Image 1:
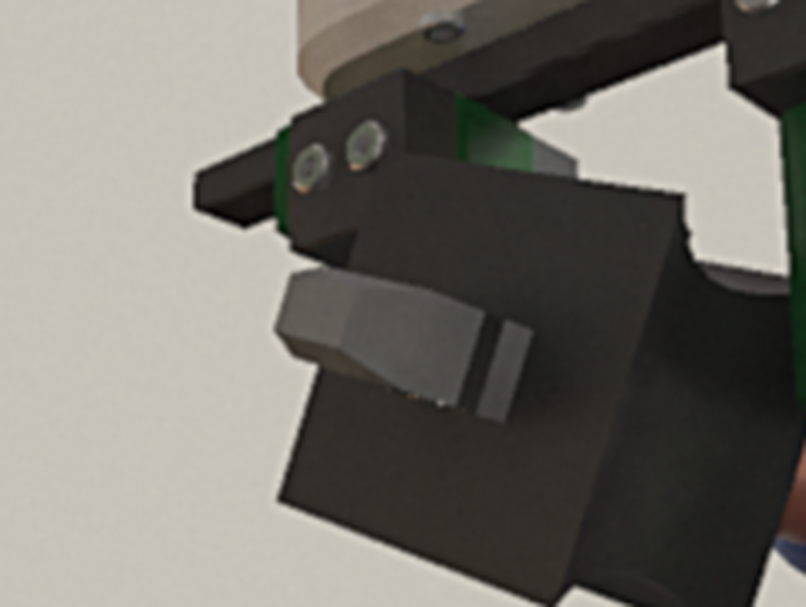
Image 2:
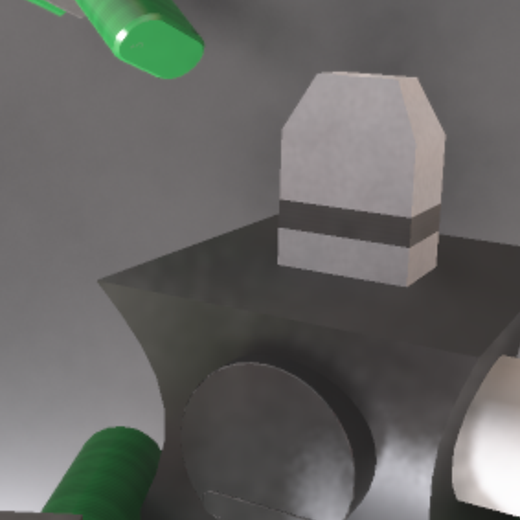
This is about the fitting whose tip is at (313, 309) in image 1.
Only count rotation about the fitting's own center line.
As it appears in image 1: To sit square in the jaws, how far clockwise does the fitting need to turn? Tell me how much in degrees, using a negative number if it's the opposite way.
-24

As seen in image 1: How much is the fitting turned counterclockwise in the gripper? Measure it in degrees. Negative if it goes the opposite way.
-24

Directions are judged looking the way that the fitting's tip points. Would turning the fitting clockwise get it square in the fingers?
yes

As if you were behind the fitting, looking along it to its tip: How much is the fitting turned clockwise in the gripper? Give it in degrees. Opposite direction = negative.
-24
